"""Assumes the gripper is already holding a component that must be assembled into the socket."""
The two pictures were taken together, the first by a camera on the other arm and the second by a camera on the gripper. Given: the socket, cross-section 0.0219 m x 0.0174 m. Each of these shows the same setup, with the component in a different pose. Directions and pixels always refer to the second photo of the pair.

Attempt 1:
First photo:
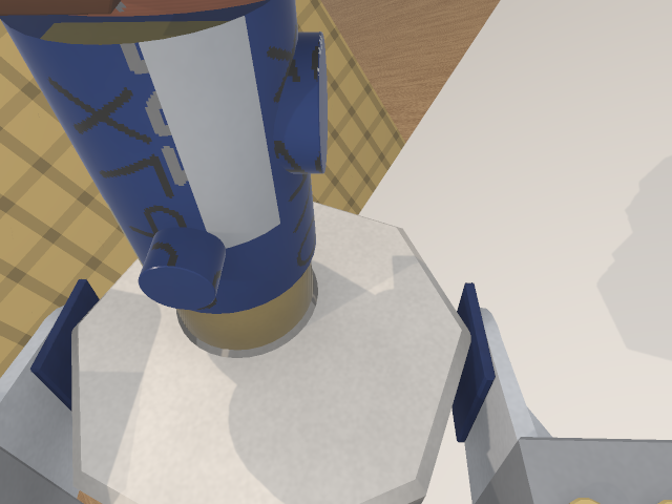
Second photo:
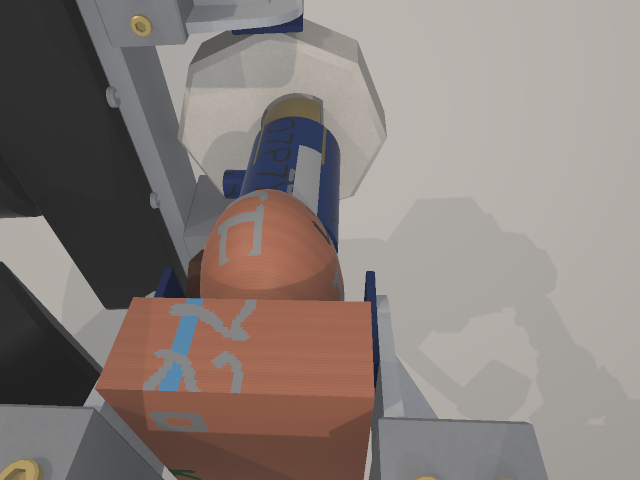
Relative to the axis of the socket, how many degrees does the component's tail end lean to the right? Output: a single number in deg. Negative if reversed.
0
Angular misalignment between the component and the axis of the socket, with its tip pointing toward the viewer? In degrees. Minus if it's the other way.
0

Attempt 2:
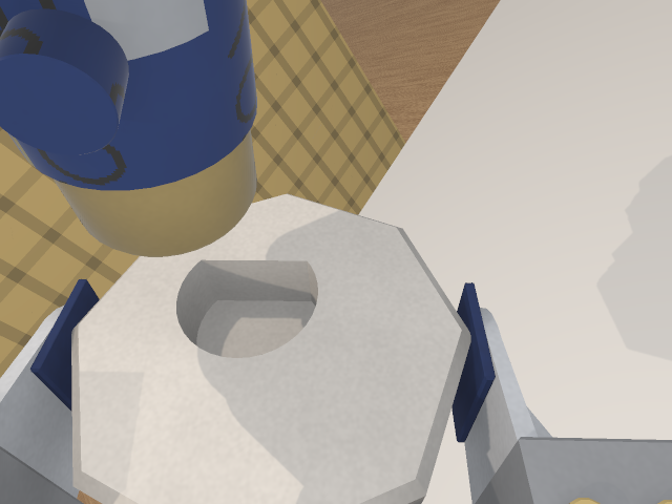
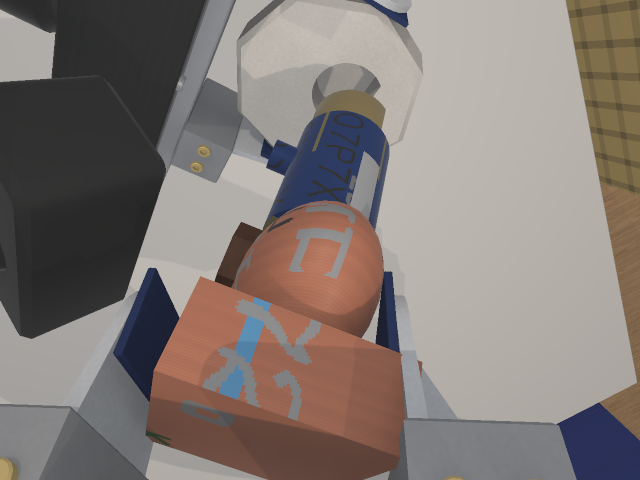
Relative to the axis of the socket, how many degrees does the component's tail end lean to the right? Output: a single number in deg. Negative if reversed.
-5
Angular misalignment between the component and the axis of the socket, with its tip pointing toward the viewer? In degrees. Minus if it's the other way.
2
